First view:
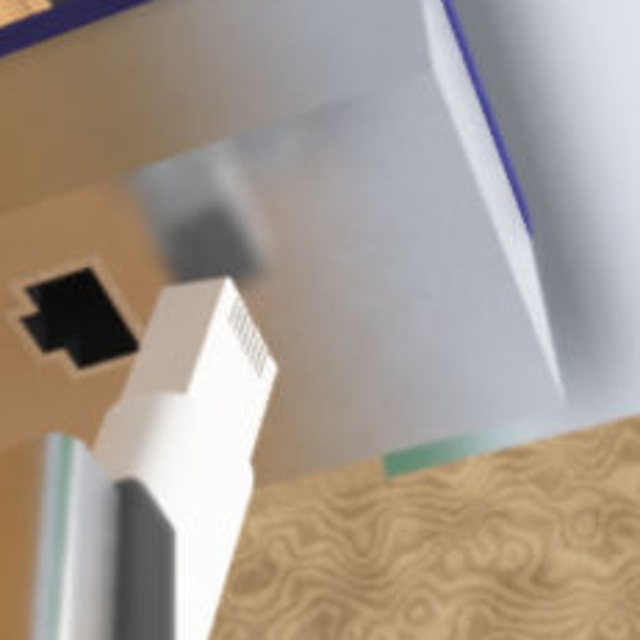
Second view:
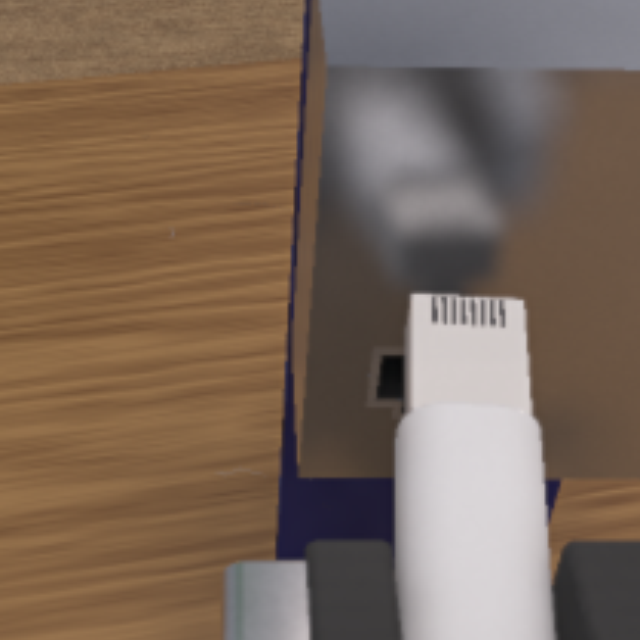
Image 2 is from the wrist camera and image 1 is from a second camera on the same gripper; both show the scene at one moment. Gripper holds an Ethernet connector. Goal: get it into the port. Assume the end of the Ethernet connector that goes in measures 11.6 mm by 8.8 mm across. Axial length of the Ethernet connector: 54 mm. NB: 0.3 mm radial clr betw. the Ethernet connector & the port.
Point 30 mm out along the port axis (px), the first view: (65, 567)

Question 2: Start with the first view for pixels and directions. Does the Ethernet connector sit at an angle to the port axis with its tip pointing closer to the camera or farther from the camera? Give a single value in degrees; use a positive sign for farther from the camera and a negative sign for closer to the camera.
-2

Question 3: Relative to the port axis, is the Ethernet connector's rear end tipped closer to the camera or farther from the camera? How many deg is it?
2° farther
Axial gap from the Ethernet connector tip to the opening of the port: 5.3 mm
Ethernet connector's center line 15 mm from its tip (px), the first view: (180, 446)
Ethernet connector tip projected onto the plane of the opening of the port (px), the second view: (456, 285)
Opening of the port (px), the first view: (84, 319)
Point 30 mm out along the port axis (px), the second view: (464, 576)

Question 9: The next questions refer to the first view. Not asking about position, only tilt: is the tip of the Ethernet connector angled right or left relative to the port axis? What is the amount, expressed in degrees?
14° right
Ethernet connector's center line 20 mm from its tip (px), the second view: (468, 474)
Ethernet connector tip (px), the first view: (220, 326)
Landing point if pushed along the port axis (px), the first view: (220, 287)

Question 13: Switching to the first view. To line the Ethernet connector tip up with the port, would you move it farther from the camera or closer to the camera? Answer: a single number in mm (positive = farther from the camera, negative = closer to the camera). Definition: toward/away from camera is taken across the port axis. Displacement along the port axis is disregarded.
4.7
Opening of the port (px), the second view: (429, 378)
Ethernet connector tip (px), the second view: (463, 314)

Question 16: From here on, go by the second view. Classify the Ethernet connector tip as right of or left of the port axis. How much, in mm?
5.0 mm right

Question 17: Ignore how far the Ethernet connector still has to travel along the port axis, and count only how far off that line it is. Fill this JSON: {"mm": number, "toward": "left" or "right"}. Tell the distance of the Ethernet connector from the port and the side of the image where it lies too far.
{"mm": 5.0, "toward": "right"}
